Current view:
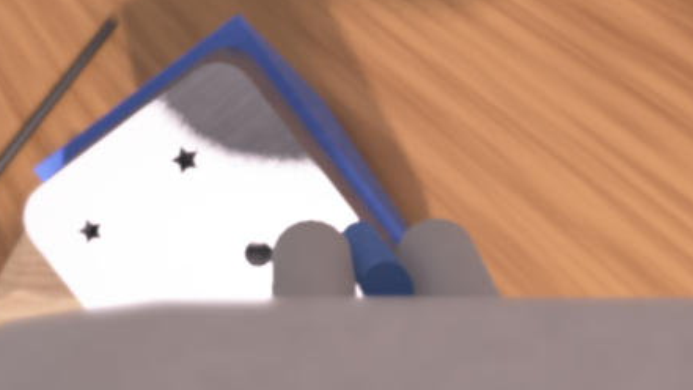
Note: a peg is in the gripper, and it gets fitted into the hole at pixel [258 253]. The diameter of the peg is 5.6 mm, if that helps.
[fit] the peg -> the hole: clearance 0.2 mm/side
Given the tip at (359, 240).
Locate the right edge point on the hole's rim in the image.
(273, 252)
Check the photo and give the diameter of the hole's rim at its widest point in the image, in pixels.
30
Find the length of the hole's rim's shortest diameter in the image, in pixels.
29
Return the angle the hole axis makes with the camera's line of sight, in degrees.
22.1
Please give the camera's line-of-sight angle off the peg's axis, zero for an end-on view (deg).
10.3
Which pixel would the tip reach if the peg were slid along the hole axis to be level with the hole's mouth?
(339, 165)
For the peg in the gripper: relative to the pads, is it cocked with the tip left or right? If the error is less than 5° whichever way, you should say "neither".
neither
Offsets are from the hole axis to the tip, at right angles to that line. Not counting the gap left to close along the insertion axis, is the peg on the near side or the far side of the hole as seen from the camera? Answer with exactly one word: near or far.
near
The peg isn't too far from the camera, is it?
No, it isn't.
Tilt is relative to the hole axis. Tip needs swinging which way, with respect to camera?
Toward the camera.
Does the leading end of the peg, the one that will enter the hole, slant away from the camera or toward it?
away
